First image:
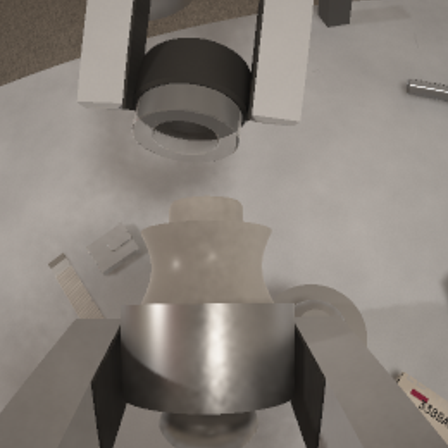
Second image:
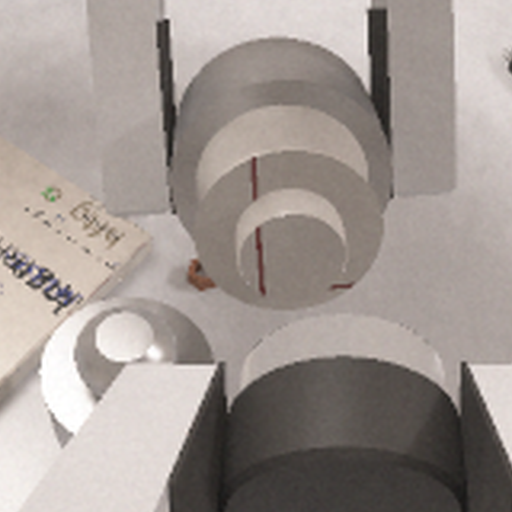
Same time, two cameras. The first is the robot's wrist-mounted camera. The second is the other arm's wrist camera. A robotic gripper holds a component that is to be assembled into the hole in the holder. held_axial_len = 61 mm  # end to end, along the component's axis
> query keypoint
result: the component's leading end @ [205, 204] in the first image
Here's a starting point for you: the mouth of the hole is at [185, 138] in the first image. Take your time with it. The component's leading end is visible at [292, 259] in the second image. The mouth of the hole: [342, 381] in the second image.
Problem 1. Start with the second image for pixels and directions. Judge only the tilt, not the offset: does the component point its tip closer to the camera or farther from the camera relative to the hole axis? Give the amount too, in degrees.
closer, 8°
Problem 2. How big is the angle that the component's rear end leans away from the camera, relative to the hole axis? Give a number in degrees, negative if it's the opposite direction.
8
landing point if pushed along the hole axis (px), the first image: [214, 132]
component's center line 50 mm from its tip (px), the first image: [208, 407]
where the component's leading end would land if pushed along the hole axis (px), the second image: [286, 358]
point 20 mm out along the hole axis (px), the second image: [342, 286]
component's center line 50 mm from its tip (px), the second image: [274, 124]
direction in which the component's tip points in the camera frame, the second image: [0.13, 0.57, -0.81]
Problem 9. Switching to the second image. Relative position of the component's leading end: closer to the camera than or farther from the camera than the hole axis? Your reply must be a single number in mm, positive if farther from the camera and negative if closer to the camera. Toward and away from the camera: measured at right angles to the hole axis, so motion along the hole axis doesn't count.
-5.0
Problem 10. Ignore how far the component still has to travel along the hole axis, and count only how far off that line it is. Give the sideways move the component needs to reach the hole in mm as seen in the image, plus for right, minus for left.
+8.3 mm
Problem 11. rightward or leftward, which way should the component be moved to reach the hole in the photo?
rightward
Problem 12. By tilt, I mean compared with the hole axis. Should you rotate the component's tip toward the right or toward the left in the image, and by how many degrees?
Toward the left, 7°
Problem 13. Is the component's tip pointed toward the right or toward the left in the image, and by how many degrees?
Toward the right, 7°
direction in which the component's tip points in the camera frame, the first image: [-0.01, -1.00, 0.07]
